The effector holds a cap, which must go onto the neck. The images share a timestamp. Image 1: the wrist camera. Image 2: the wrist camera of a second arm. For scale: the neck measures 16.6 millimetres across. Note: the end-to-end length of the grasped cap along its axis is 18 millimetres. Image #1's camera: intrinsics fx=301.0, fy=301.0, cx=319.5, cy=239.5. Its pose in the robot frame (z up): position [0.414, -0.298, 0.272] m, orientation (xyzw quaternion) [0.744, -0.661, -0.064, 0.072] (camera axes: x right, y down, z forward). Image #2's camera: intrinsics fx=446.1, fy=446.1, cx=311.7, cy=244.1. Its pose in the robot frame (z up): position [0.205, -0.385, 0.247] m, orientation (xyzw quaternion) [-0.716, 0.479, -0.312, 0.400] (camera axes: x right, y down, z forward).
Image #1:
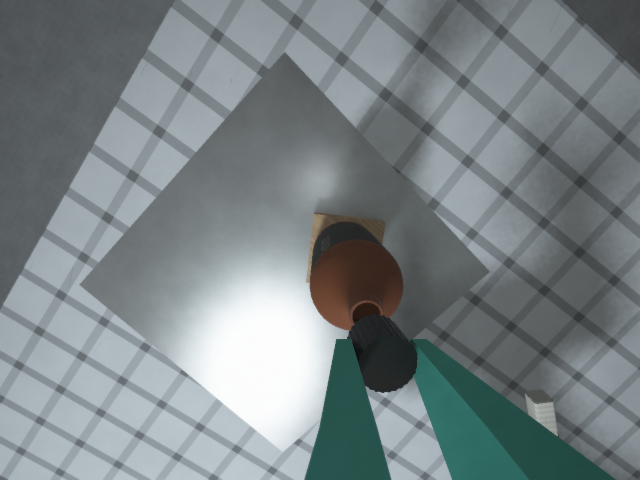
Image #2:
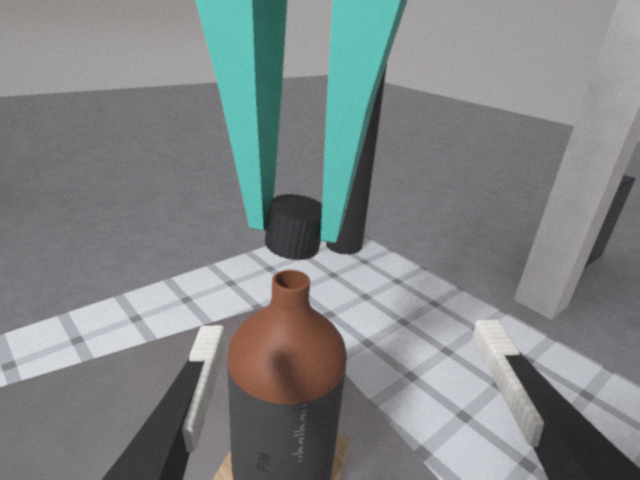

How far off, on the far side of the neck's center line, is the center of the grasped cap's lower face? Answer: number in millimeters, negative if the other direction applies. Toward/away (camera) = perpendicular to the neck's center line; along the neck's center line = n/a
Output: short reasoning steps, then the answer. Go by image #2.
Image #2: leading end at (291, 244), neck at (291, 279)
Image #1: leading end at (373, 339), neck at (366, 316)
Let g be the gap along the axis, d the offset away from image #2's camera, and s the offset to the right in image #2
s ≈ -0.4 mm
In image #2 it looks 14.0 mm out along the axis: 0.83 g + 0.55 d = 14.0
In image #1 it looks 9.6 mm out along the axis: 0.45 g - 0.89 d + 0.08 s = 9.6
Solving: g = 18.0 mm, d = -1.7 mm
Answer: -1.7
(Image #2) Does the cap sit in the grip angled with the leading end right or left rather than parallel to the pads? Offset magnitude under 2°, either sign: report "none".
Left
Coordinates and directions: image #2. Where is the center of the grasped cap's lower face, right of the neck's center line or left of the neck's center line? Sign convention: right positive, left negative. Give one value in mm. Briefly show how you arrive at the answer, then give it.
Leading end at (291, 244), neck at (291, 279)
Gap along the axis ≈ 18.0 mm
Pushed straight on, it lands at (290, 281)
Its miss has a component of 0.8 px left
Scale that way ≈ 2.34 px/mm
Offset = 0.8 / 2.34 = 0.3 mm
Answer: -0.3
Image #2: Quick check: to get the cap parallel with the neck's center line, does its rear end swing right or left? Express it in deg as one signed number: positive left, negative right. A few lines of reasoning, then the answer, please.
Leading end at (291, 244)
10 mm back along its center line: (296, 223)
If it were straight, that would be at (292, 222)
The difference has a component of 3.0 px right
At about 2.53 px/mm, that's 3.0 / 2.53 = 1.2 mm
Its rear end leans asin(1.2 / 10) = 7° that way, so its leading end points left
Answer: 7
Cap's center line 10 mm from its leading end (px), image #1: (381, 353)
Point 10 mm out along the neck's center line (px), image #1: (370, 326)
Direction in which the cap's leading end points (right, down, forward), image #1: [-0.12, -0.19, 0.97]
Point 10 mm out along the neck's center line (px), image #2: (292, 259)
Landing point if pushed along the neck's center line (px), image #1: (366, 319)
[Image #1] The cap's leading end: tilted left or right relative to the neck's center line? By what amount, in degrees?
7° left
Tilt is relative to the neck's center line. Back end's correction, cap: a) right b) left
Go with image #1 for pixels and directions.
b
